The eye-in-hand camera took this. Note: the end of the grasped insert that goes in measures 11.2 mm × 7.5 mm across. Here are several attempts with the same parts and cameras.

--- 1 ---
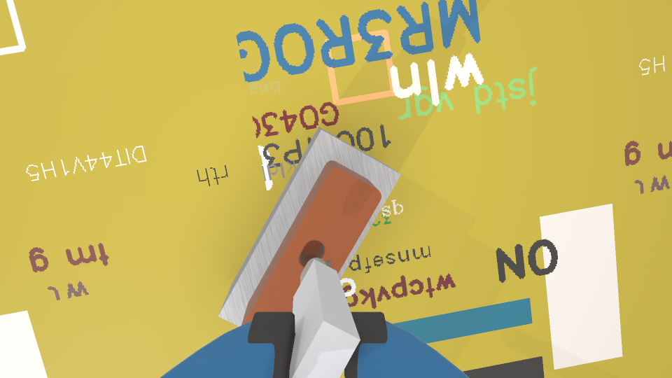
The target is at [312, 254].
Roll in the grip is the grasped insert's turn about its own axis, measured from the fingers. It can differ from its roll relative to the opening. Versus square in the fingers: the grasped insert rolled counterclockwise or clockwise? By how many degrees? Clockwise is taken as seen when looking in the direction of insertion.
clockwise, 29°
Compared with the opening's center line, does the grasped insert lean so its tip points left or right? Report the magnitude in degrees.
left, 1°
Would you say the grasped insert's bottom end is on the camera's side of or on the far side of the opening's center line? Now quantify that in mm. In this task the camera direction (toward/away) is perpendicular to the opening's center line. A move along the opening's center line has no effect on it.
0 mm

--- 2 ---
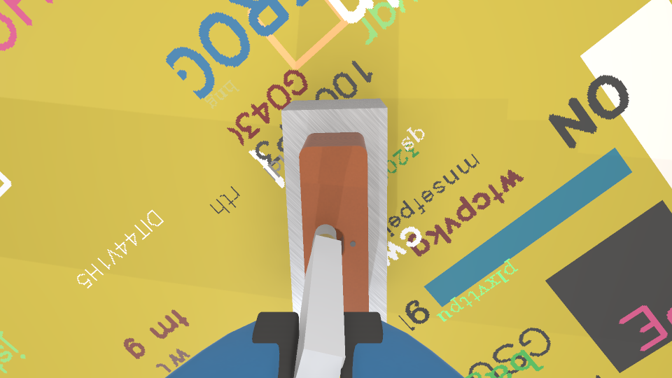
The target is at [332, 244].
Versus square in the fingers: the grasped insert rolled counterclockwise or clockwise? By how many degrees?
clockwise, 14°
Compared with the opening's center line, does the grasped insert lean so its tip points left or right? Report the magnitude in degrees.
left, 1°
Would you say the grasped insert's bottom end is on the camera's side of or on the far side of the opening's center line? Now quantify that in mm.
camera's side, 3 mm

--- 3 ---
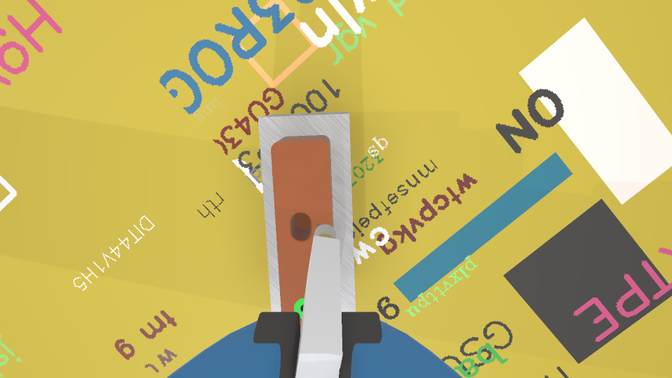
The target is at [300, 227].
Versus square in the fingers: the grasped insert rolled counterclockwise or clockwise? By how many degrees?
clockwise, 9°
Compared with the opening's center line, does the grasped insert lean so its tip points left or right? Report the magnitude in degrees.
0°
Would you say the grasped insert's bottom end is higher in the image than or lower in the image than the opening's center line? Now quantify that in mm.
higher, 4 mm

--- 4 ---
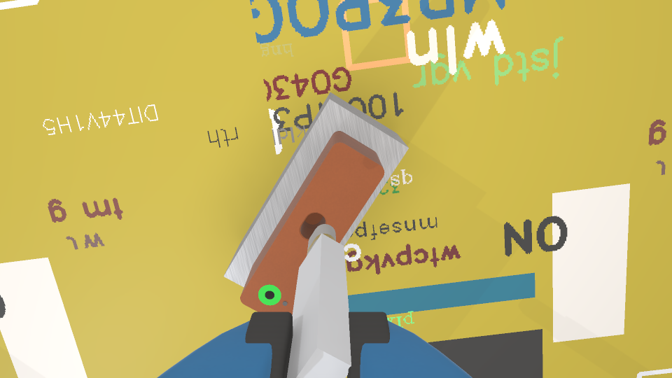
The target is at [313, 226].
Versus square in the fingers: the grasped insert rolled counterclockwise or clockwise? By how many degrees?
clockwise, 32°
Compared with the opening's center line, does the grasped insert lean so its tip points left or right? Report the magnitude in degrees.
left, 1°
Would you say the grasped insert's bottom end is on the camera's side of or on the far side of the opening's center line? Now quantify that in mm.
camera's side, 6 mm

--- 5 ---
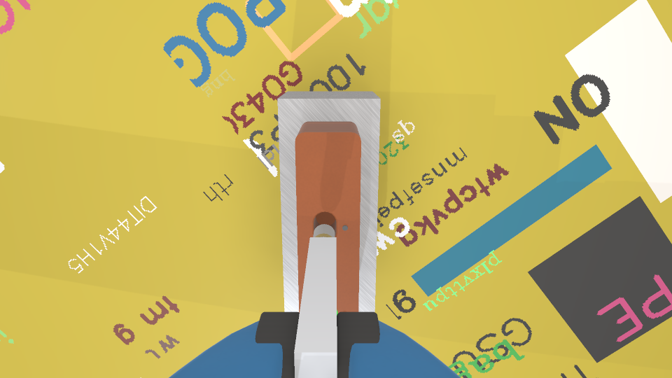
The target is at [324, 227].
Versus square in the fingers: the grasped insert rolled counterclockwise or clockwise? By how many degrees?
0°
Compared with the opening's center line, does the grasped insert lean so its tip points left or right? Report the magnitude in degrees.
0°
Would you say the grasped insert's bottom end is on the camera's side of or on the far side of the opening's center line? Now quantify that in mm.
0 mm

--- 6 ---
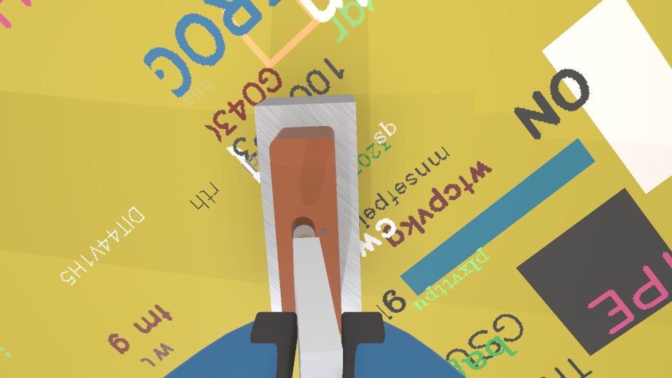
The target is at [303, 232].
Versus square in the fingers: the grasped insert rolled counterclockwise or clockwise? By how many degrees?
0°
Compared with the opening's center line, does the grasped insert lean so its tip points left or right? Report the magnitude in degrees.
left, 6°
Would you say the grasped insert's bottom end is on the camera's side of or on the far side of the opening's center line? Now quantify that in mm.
camera's side, 2 mm

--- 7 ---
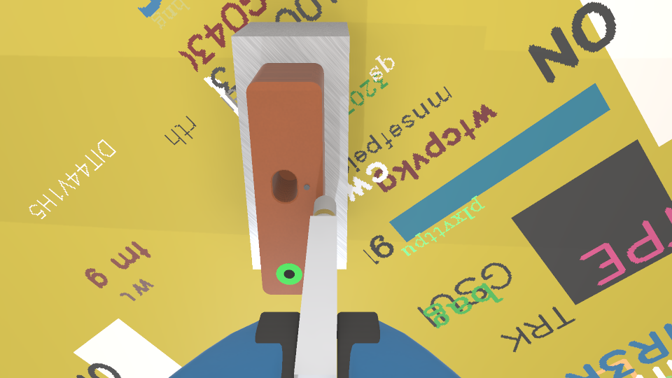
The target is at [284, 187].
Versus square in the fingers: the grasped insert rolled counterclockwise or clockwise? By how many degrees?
0°
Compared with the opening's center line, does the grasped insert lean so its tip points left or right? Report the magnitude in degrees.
0°
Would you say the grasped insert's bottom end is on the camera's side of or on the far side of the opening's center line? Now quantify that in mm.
far side, 5 mm
